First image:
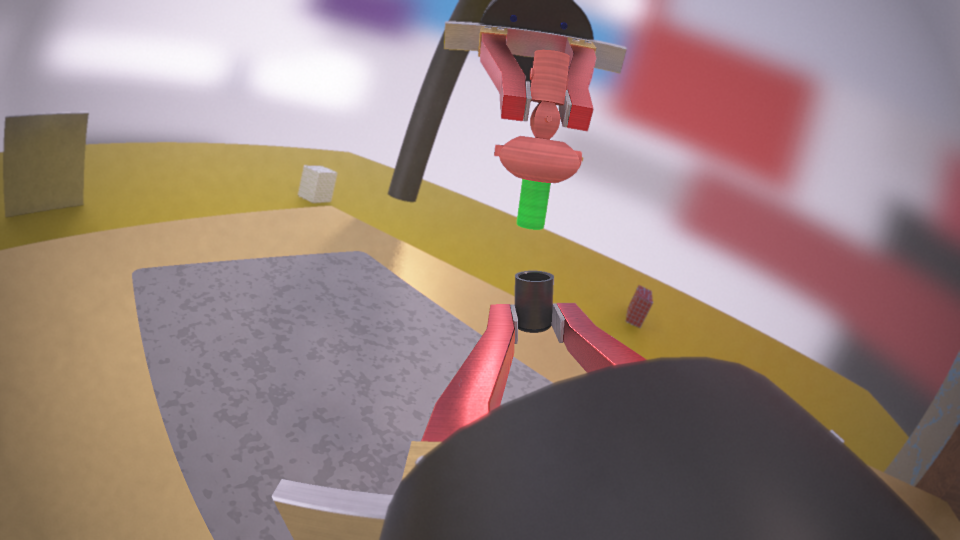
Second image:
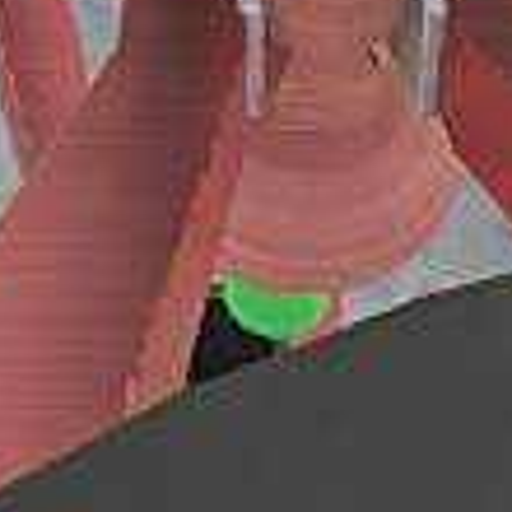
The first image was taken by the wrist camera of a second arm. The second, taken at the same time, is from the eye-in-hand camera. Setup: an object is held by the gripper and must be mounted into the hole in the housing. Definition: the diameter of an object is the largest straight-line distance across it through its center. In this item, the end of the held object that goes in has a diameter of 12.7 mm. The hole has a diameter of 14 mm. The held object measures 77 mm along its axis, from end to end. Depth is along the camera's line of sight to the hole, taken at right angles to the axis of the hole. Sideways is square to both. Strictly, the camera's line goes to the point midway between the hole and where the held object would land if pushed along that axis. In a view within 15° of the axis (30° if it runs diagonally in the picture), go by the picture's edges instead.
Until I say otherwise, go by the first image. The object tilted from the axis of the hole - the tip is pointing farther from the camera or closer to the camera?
farther

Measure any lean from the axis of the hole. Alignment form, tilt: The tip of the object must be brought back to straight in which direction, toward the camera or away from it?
The tip must be brought back 5° toward the camera.

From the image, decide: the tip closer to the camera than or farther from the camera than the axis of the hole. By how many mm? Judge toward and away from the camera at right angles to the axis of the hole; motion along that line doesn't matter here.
3 mm farther

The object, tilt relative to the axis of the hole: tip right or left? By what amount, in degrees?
7° left

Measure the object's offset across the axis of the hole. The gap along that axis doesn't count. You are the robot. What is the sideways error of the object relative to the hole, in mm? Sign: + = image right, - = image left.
-2 mm

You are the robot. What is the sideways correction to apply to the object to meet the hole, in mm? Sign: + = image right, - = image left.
+2 mm
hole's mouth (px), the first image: (534, 275)
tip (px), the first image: (530, 226)
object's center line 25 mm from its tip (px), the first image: (537, 170)
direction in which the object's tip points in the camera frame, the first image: [-0.10, 0.93, 0.36]
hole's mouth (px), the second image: (223, 343)
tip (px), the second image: (275, 294)
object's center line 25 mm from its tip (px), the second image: (296, 176)
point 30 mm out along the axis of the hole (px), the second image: (271, 239)
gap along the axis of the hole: 22 mm
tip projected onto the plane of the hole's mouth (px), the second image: (239, 366)
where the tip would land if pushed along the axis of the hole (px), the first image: (529, 273)

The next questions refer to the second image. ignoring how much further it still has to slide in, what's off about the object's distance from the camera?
it's too close

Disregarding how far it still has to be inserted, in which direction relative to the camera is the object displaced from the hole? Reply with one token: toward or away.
toward
